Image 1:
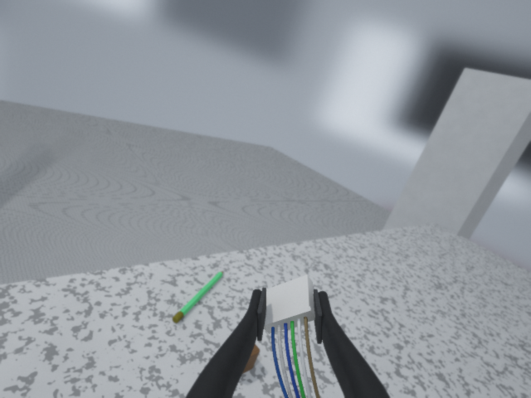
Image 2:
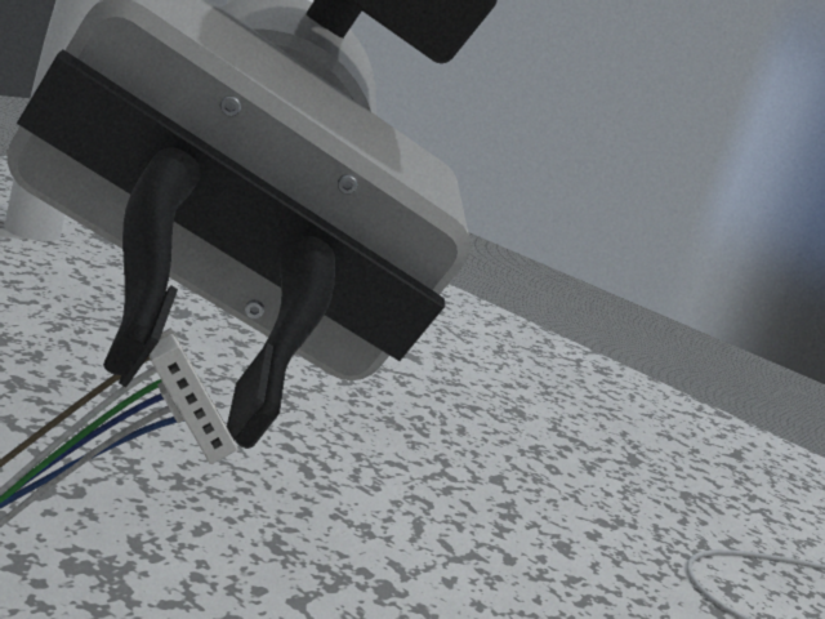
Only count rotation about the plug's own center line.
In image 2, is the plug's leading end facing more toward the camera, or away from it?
Toward
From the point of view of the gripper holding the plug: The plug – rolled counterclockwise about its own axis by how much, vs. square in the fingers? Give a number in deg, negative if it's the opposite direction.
30
